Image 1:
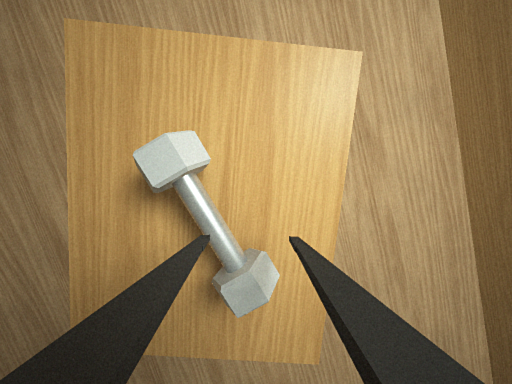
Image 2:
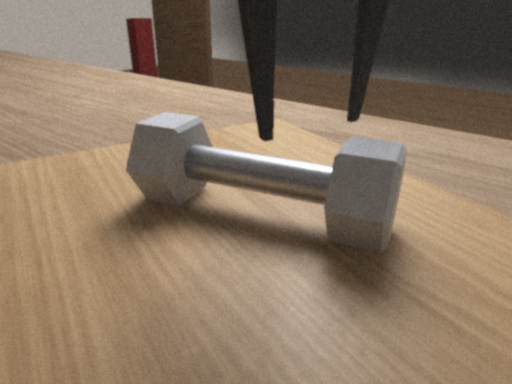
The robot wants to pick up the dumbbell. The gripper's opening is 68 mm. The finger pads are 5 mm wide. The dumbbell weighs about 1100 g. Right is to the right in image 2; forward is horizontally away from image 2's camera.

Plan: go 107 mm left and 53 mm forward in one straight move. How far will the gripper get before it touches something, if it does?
About 52 mm
